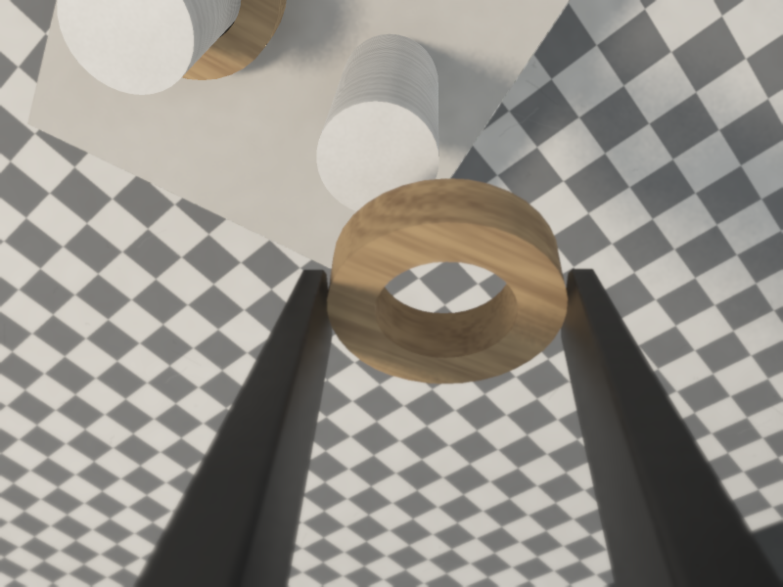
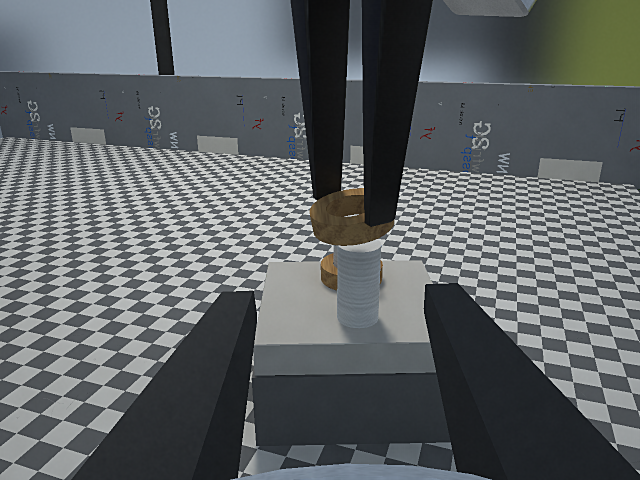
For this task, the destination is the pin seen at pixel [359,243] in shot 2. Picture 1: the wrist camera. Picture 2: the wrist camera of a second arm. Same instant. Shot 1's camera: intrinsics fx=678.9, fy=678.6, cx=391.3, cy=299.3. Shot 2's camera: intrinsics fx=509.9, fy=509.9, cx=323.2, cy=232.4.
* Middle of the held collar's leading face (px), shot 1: (444,268)
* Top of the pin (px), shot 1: (377,161)
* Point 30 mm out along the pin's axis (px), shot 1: (363,246)
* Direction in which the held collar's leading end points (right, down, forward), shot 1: [0.04, -0.73, 0.68]
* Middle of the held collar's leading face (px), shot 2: (353,225)
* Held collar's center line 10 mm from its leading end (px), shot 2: (350,206)
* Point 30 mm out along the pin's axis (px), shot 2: (360,188)
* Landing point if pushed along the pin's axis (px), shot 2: (353,257)
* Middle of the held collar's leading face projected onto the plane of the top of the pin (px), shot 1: (443,221)
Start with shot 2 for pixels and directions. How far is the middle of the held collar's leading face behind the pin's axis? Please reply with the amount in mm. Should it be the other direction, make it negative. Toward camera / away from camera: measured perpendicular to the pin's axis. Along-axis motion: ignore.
-17.4
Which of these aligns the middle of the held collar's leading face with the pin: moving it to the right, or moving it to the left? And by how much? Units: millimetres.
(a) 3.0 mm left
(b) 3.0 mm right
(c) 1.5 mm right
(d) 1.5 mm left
b
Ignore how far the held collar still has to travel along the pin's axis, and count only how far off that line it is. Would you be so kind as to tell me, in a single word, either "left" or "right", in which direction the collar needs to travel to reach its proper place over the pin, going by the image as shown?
right
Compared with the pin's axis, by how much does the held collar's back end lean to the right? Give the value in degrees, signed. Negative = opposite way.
-9
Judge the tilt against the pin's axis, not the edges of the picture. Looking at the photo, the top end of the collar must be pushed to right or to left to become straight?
right
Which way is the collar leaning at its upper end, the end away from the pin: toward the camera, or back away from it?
Toward the camera
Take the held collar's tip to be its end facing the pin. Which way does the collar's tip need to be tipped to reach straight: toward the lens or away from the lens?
Toward the lens, by 7°.
